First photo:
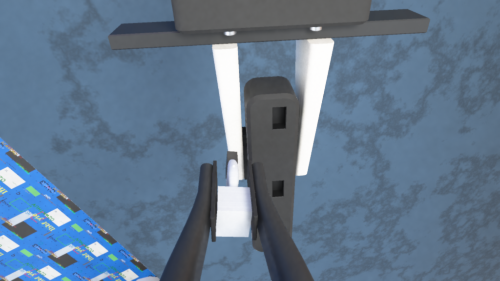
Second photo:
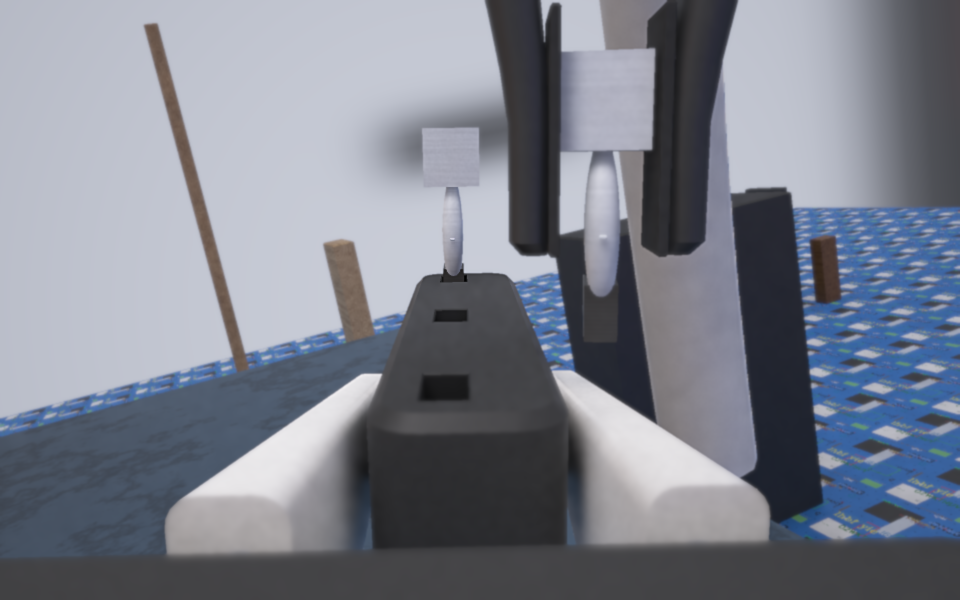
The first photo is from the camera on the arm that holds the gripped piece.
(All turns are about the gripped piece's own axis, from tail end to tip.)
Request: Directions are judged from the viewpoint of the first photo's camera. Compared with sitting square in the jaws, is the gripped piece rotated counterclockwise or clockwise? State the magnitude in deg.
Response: clockwise, 5 deg
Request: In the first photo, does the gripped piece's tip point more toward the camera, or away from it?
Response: away
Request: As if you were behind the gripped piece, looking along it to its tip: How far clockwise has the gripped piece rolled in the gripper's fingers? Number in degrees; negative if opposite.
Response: 5
